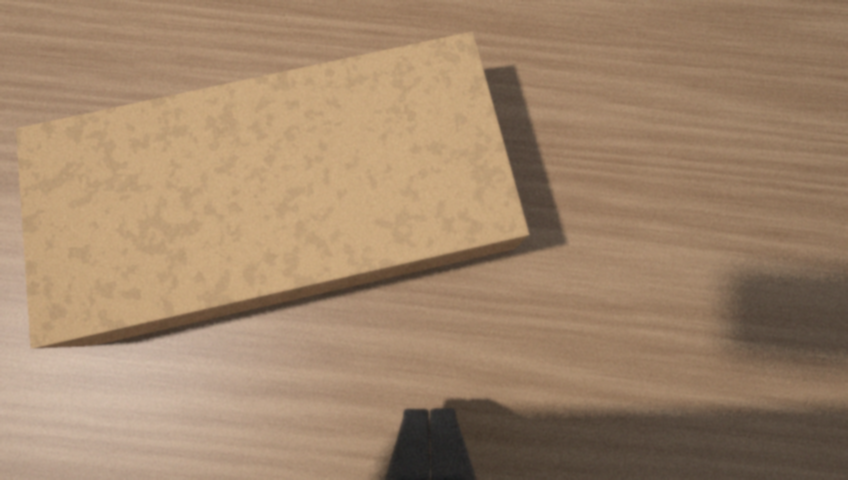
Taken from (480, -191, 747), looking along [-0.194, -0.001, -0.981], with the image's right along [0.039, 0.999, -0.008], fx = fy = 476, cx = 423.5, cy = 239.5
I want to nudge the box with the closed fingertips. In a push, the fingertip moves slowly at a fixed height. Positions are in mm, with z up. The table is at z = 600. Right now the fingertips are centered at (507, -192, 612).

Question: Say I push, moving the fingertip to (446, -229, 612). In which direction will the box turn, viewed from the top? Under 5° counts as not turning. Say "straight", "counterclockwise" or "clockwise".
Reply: straight

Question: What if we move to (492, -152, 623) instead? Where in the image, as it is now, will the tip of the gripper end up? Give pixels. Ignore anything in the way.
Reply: (586, 379)

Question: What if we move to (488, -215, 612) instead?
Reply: (342, 368)

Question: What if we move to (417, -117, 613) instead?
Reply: (665, 111)
